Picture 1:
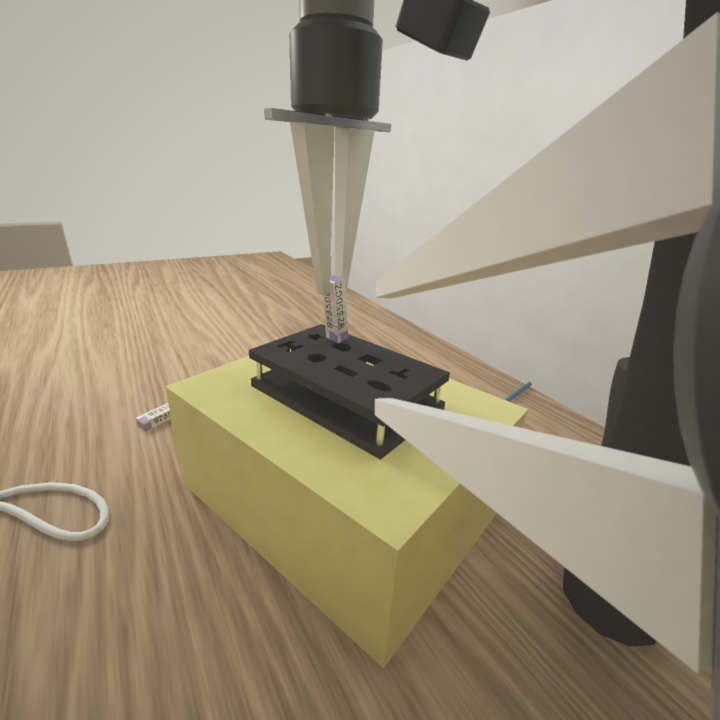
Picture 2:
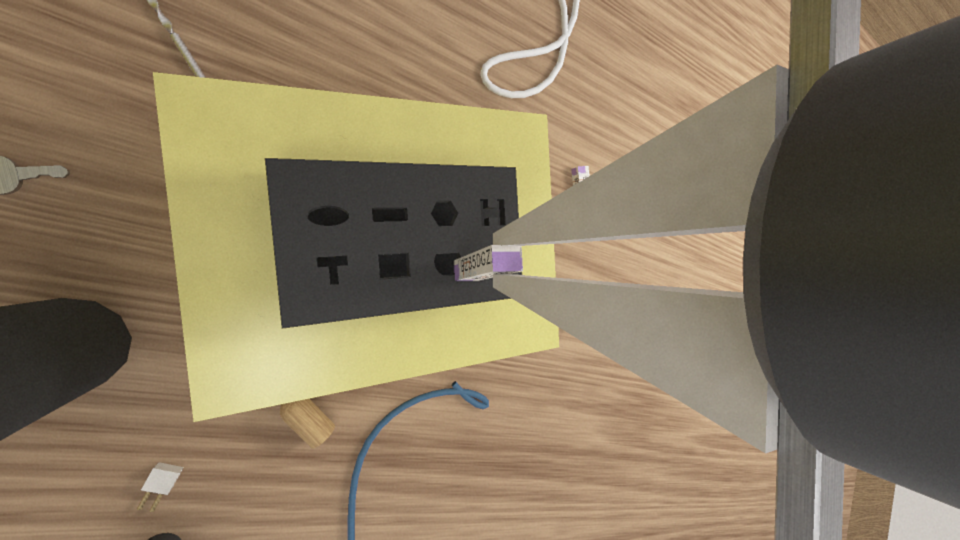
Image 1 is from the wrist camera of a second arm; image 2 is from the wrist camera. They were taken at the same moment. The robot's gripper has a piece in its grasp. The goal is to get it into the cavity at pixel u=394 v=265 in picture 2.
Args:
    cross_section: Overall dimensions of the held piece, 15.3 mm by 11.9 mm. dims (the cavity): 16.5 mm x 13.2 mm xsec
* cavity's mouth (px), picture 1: (369, 359)
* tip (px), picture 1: (337, 337)
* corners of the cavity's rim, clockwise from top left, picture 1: (356, 358), (367, 353), (383, 360), (372, 365)
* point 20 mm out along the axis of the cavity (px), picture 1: (371, 336)
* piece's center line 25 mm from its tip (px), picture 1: (335, 311)
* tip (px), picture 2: (466, 270)
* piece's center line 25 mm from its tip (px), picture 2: (483, 265)
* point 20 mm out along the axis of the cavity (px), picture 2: (401, 266)
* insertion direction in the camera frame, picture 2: [-0.39, -0.03, 0.92]
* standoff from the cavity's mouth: 4.2 mm
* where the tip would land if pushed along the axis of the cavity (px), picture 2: (464, 270)
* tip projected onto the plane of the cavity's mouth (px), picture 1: (337, 342)
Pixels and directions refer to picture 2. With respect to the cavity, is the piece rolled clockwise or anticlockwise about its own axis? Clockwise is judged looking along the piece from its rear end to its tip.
clockwise
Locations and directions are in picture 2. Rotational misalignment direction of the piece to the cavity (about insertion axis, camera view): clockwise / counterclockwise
clockwise
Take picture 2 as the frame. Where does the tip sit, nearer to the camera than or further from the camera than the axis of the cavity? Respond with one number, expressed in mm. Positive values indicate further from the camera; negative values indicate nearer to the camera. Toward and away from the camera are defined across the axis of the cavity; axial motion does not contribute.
41.8
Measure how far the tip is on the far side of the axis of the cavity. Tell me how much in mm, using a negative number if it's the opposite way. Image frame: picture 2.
41.8
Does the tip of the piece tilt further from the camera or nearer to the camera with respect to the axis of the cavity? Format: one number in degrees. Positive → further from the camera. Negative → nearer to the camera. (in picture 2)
1
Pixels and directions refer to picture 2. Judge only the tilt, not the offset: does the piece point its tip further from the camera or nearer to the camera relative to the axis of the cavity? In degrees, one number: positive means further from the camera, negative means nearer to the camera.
1
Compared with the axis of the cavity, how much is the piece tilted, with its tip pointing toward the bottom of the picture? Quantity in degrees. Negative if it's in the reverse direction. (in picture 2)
8
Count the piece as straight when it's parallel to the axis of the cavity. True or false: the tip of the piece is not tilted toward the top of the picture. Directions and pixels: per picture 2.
True
